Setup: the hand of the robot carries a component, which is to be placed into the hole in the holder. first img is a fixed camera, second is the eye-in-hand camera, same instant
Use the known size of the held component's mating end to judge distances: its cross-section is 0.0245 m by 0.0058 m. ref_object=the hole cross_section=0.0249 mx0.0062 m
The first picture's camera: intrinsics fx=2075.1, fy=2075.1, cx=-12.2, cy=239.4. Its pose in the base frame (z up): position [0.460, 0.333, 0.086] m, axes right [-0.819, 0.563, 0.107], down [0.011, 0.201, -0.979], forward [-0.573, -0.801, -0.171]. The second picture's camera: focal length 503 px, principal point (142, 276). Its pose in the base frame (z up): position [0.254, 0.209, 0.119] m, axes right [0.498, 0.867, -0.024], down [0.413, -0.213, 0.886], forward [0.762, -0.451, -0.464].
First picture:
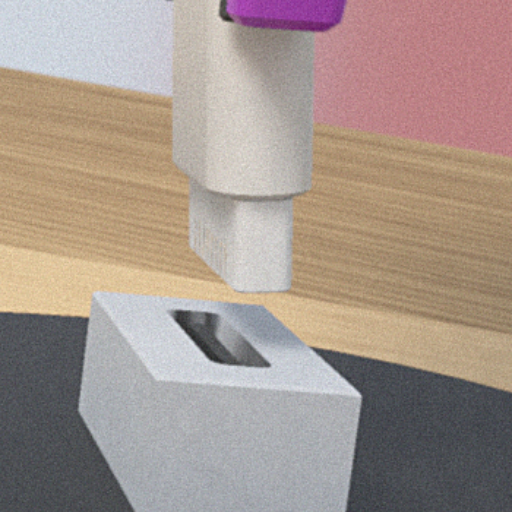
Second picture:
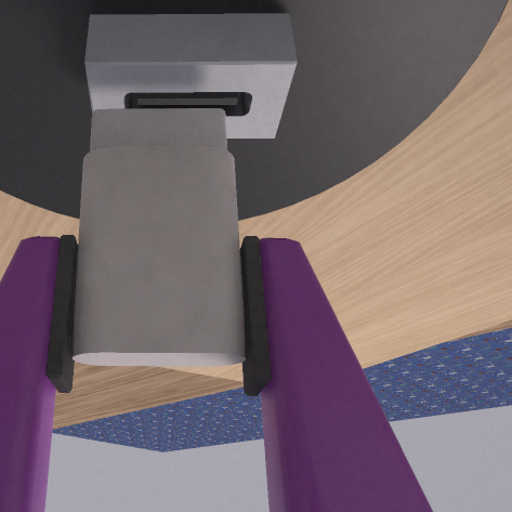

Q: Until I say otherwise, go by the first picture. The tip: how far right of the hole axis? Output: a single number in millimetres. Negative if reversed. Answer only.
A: +1.3

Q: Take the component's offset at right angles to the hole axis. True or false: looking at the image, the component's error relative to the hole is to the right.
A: True

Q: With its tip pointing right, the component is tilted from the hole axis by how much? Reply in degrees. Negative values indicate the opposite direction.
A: +7

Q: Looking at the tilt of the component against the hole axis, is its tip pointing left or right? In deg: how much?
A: Right, 7°

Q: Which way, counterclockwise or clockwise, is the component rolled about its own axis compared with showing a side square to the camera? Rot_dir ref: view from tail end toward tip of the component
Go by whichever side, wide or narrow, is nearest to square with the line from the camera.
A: Counterclockwise

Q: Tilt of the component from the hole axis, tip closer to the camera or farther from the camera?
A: Farther

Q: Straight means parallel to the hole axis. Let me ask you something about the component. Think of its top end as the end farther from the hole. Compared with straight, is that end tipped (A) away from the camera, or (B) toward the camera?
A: B

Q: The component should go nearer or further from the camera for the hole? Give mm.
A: Nearer, 6.1 mm.

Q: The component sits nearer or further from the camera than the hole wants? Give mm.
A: Further, 6.1 mm.
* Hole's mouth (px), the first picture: (216, 336)
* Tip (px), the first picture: (237, 267)
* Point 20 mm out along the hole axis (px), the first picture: (241, 141)
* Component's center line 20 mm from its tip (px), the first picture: (240, 75)
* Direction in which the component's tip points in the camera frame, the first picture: [0.01, 0.98, 0.19]
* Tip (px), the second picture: (158, 118)
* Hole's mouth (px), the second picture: (187, 104)
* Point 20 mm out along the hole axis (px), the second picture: (189, 186)
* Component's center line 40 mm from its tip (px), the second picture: (158, 326)
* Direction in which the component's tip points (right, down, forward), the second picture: [0.01, -0.93, 0.35]
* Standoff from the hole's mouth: 6.3 mm
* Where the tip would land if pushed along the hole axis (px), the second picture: (158, 94)
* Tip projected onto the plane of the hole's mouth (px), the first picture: (230, 326)
